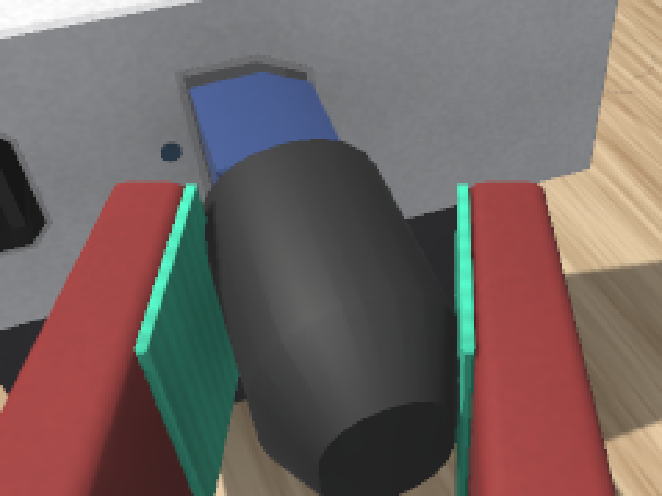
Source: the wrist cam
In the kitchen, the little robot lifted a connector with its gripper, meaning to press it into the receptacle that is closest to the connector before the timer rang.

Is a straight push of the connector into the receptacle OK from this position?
Yes. It's lined up and straight, so slide it straight in.
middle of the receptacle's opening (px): (257, 130)
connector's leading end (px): (261, 139)
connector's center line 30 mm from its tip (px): (358, 381)
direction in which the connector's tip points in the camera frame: [-0.38, -0.64, 0.67]
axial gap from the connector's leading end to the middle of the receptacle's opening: 1.4 mm
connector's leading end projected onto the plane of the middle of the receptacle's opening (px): (258, 130)
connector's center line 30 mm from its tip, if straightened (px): (351, 384)
